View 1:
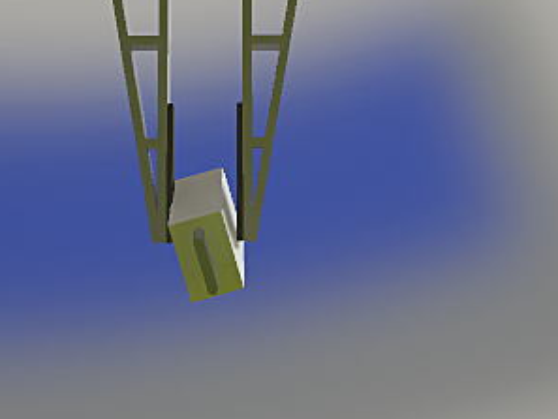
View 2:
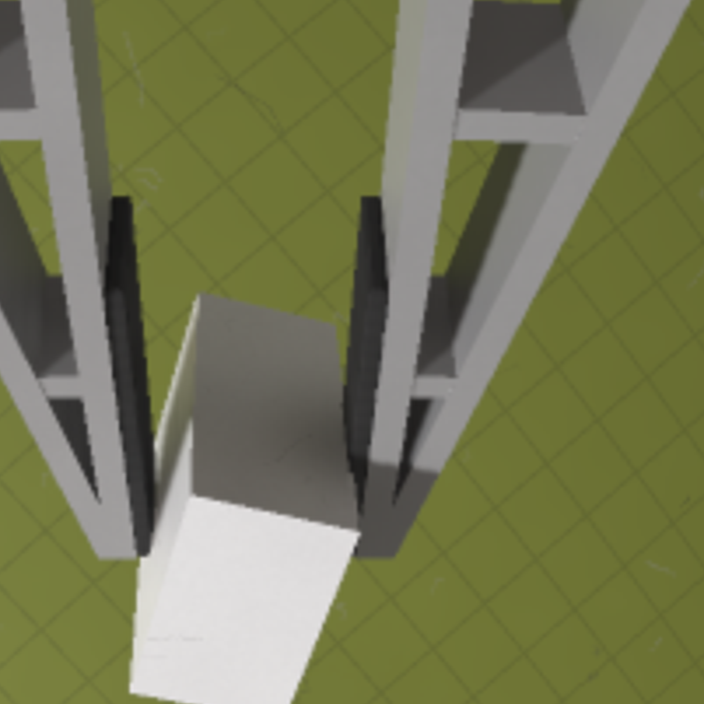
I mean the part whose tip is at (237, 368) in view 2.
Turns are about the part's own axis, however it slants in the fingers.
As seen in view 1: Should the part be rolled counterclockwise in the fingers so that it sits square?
No
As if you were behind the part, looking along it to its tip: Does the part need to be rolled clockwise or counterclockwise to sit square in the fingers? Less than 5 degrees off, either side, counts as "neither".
Counterclockwise
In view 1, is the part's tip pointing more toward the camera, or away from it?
Toward
